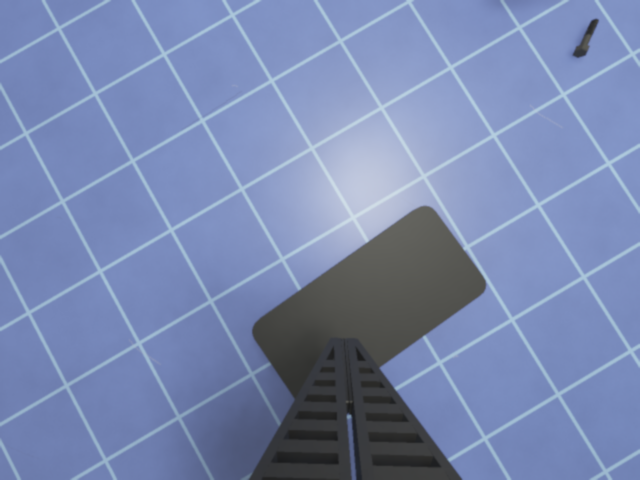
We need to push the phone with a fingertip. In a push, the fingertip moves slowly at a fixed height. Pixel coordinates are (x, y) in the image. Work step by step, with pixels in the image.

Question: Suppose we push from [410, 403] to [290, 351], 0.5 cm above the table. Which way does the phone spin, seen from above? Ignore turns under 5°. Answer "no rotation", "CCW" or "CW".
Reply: Center of mass: [367, 306]
Looking along the push, its line passes 4.9 cm left of the center of mass.
Pushing on the left turns it clockwise.
Answer: CW
